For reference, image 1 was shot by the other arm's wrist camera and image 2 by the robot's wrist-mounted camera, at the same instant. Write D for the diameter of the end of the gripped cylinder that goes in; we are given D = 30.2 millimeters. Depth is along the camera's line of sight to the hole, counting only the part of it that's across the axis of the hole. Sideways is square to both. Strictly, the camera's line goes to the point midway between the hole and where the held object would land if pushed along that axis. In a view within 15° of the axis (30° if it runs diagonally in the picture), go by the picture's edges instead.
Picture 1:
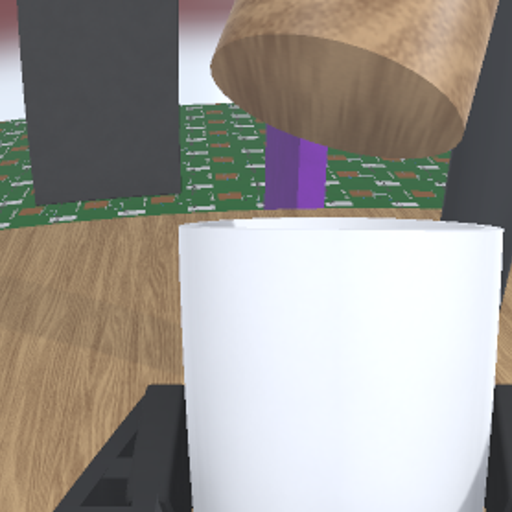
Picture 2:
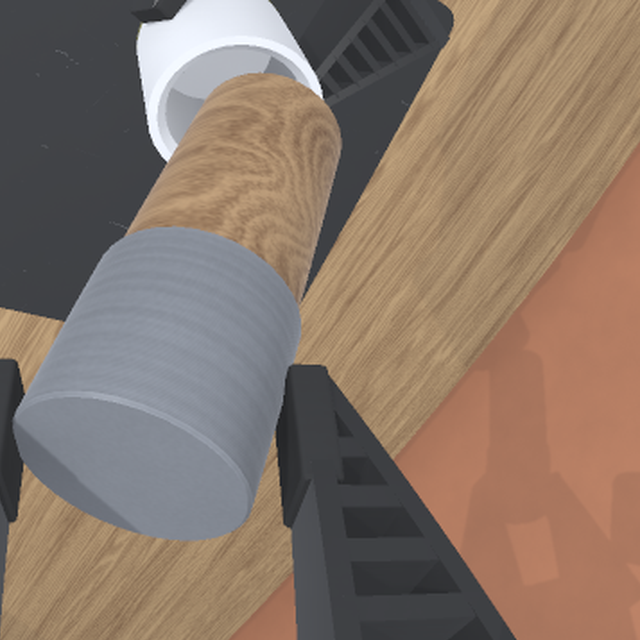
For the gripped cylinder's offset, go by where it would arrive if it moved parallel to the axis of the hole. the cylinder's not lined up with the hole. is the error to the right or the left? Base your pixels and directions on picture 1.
to the left

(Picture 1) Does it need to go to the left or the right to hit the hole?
right

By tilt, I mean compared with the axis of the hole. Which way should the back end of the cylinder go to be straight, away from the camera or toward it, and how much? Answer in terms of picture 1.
Toward the camera, 18 degrees.

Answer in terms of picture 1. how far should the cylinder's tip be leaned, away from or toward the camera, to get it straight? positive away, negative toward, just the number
+18°

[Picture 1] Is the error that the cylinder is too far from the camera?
No

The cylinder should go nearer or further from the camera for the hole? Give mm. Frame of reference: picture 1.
Further, 4.8 mm.

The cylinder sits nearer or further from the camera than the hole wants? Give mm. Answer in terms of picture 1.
Nearer, 4.8 mm.

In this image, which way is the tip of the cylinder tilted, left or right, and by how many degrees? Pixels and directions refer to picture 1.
Left, 15 degrees

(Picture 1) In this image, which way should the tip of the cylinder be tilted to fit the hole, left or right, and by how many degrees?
Right, 15 degrees
